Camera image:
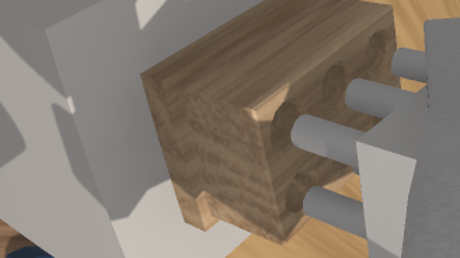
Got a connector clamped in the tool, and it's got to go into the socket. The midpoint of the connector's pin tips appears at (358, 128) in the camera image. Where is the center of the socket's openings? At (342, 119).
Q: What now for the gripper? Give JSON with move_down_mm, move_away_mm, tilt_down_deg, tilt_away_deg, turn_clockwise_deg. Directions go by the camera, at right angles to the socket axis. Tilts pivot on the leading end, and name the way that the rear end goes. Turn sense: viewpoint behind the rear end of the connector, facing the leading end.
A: {"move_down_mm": -0.6, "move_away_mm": 0.8, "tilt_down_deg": -2, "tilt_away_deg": 2, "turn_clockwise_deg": -2}
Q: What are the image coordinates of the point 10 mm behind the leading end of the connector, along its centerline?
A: (414, 144)
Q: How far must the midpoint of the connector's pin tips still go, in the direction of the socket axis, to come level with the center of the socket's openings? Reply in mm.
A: 3.7 mm
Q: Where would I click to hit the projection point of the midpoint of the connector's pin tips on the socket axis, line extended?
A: (362, 125)
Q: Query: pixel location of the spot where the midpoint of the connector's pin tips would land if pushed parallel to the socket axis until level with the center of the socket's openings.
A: (338, 123)
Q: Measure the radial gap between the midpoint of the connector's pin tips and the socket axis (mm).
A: 1.0
